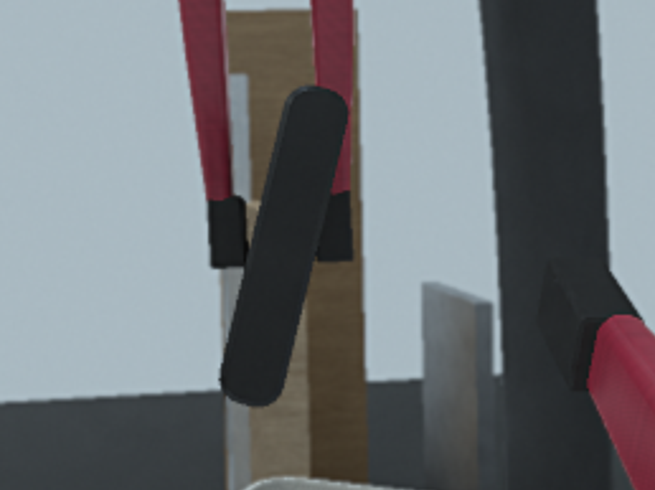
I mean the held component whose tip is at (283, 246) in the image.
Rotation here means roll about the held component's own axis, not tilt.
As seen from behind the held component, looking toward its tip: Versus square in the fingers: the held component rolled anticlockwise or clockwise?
anticlockwise
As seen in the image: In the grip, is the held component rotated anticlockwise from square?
no
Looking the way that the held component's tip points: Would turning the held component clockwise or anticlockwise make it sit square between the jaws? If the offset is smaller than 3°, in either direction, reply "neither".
clockwise
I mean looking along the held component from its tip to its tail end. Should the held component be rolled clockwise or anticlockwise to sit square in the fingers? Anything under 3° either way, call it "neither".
anticlockwise
